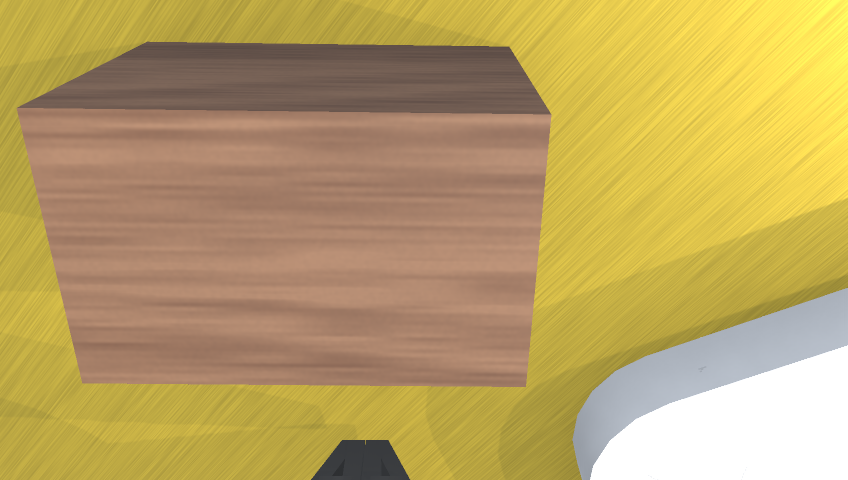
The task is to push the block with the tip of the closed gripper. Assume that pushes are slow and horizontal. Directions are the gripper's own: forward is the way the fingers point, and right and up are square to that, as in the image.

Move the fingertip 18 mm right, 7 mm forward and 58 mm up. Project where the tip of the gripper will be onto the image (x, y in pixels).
[466, 177]

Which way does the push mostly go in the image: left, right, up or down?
up

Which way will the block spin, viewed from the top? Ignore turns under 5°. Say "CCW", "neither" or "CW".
CCW
